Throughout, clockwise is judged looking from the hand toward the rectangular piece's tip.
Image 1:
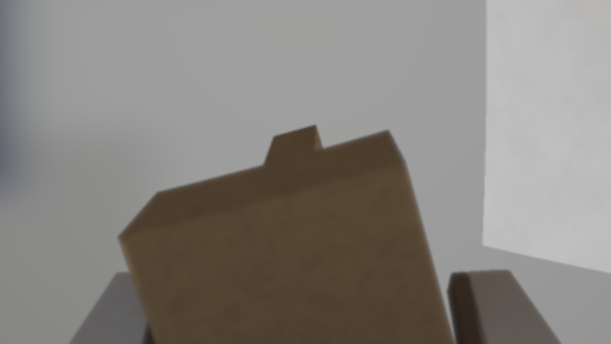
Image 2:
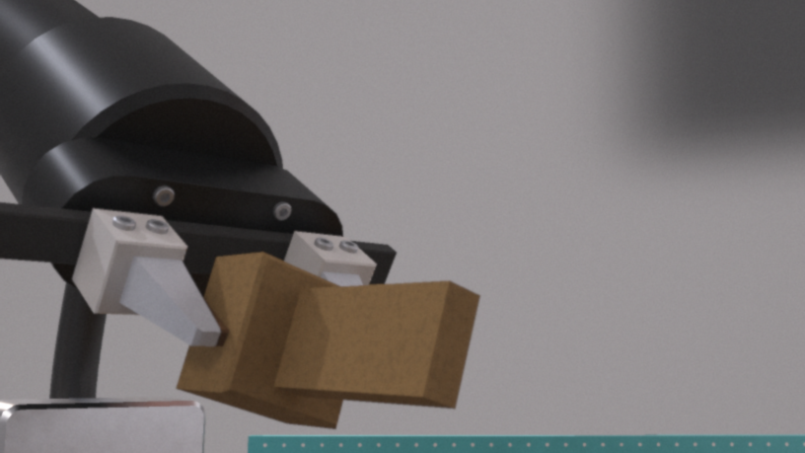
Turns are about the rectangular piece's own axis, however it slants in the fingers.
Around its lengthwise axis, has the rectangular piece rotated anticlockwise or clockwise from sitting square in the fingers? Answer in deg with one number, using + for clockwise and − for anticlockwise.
-15.9
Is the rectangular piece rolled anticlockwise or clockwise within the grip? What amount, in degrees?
15.9° anticlockwise
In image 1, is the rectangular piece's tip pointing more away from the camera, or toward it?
Away
